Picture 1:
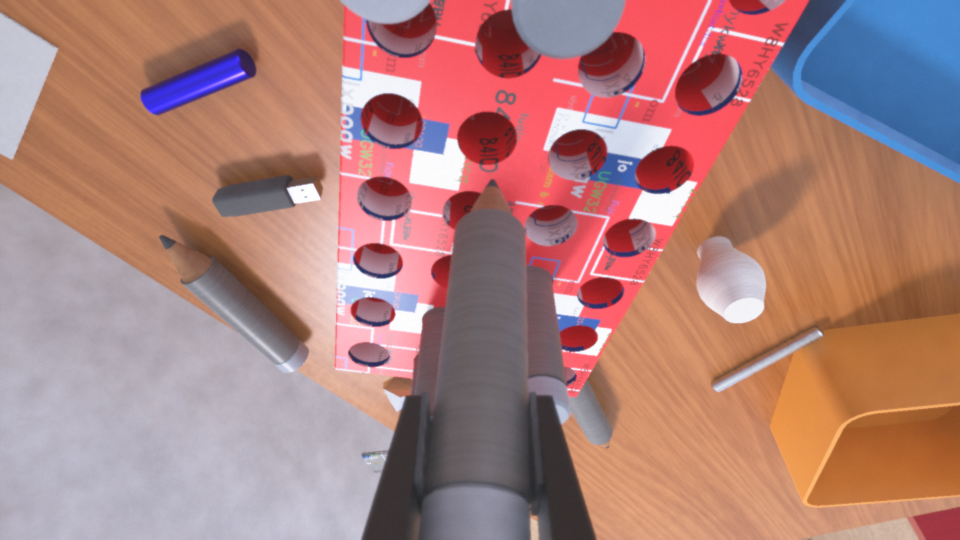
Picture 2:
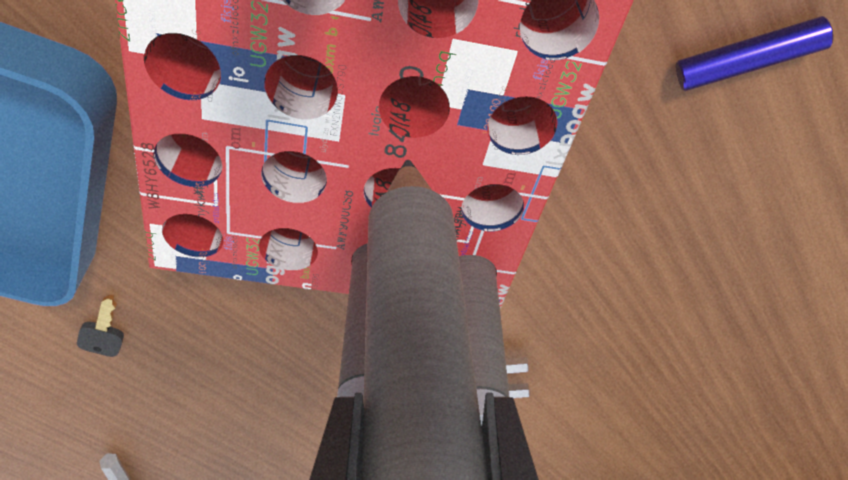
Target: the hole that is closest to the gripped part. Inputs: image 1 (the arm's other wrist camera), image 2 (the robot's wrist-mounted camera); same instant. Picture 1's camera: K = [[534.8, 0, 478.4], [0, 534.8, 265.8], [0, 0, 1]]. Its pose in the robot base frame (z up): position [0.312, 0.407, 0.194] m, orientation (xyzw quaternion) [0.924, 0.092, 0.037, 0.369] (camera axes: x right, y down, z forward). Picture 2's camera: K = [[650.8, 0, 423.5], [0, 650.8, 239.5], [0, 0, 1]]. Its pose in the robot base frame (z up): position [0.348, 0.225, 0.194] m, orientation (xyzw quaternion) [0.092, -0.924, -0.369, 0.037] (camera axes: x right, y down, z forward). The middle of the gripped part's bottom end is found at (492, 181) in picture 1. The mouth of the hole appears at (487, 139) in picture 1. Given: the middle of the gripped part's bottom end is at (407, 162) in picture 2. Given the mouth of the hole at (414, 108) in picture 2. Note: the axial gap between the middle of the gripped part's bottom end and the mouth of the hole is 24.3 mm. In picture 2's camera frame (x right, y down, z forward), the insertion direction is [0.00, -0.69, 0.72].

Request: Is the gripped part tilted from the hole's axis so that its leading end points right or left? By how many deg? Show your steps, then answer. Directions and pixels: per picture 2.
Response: Leading end at (407, 162)
50 mm back along its center line: (415, 311)
If it were straight, that would be at (403, 320)
The difference has a component of 12.3 px right
At about 5.28 px/mm, that's 12.3 / 5.28 = 2.3 mm
Its back end leans asin(2.3 / 50) = 3° that way, so its leading end points left
So: 3° left
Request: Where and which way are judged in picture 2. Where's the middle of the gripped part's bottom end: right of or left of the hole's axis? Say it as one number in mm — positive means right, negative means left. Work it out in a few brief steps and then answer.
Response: Leading end at (407, 162), hole at (414, 108)
Gap along the axis ≈ 24.3 mm
Pushed straight in, it lands at (409, 109)
Its miss has a component of 4.8 px left
Scale that way ≈ 3.66 px/mm
Offset = 4.8 / 3.66 = 1.3 mm
So: -1.3
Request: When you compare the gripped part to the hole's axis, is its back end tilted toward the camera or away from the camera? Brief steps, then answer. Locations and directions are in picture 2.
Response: If it were straight, the gripped part would be seen about 37° from end-on
It's seen about 34° from end-on
Its back end leans 37 - 34 = 3° toward the camera, so its leading end points away from the camera
So: Toward
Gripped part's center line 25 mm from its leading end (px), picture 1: (489, 241)
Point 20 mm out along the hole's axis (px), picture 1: (487, 174)
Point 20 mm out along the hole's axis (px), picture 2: (413, 151)
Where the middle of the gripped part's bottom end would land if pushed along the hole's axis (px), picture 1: (491, 138)
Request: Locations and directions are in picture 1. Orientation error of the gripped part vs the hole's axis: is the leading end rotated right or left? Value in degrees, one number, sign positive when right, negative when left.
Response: 3
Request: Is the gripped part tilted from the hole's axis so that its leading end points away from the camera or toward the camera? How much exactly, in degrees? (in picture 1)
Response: 3° toward
